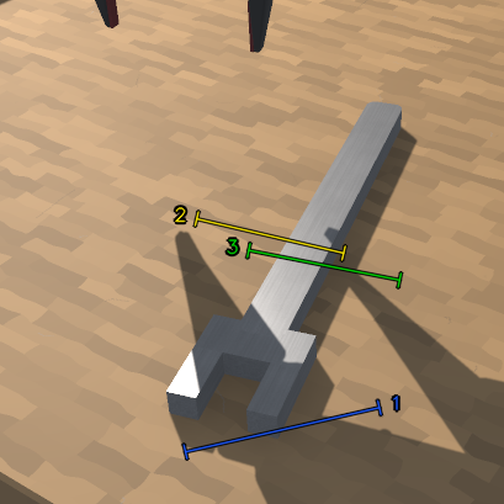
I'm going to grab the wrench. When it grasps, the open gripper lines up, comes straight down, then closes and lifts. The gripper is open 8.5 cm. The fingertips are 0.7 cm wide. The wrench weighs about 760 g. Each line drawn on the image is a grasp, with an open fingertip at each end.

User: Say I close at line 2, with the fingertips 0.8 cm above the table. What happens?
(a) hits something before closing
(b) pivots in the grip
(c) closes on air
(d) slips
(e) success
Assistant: e
